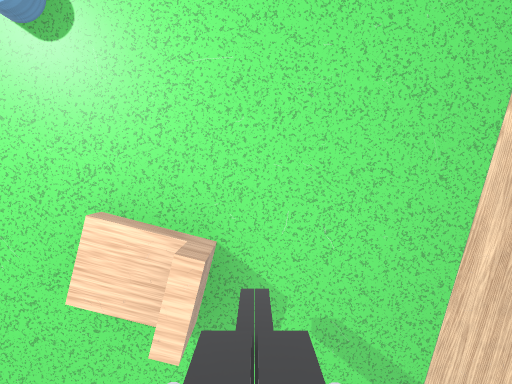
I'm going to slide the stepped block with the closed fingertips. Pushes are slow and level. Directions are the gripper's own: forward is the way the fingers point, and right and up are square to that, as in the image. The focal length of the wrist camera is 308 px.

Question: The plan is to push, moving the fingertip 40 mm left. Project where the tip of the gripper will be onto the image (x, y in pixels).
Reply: (175, 297)

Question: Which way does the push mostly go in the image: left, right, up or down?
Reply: left

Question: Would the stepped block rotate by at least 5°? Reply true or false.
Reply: false
